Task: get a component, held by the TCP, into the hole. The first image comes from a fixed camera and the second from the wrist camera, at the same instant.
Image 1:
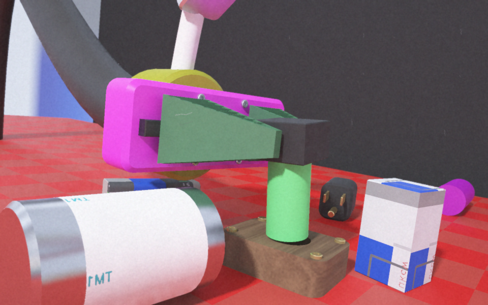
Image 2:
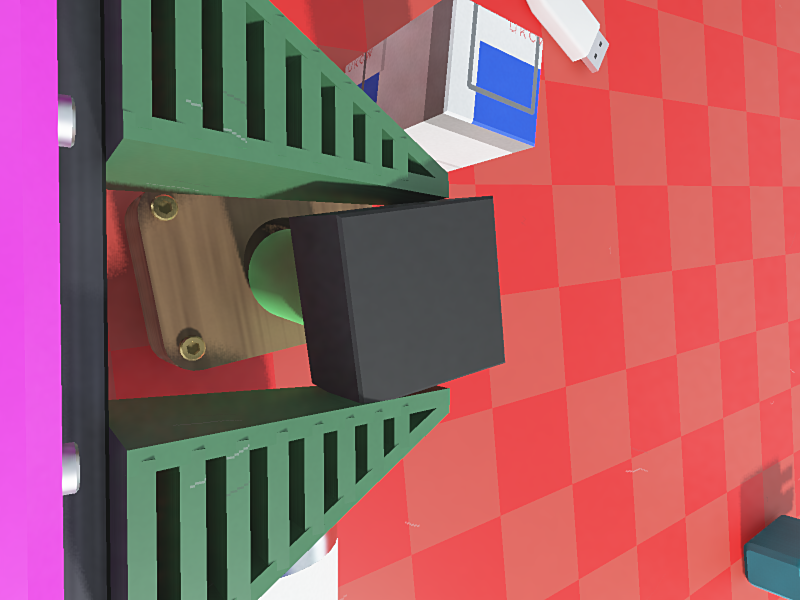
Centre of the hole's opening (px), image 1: (289, 237)
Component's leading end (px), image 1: (286, 233)
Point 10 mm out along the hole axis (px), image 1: (291, 219)
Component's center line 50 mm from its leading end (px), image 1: (290, 136)
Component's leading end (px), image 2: (292, 273)
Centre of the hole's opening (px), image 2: (287, 262)
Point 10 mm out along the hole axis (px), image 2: (304, 260)
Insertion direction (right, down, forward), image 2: [-0.56, -0.01, 0.83]
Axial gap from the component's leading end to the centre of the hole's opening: 0.3 cm
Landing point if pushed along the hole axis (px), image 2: (287, 274)
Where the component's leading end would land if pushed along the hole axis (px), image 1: (286, 238)
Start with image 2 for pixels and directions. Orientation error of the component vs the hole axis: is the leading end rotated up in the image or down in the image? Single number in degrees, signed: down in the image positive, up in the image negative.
-5
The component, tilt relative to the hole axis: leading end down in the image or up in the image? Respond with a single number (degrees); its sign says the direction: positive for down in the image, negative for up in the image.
-5
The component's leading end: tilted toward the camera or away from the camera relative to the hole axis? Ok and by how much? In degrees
Away, 2°
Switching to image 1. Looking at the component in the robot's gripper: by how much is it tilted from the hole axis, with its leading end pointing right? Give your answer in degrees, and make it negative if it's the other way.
5
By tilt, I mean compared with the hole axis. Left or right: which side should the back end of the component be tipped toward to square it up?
Right
